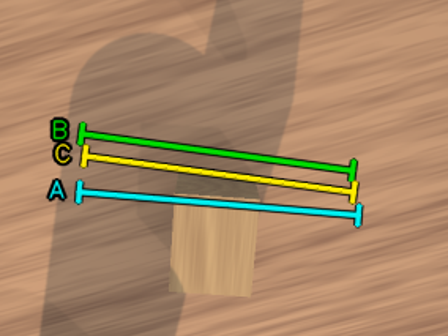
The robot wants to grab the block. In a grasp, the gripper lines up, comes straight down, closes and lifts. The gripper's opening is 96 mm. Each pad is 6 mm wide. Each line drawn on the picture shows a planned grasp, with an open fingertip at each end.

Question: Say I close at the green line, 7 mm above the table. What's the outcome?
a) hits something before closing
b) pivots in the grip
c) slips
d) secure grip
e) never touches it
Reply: e
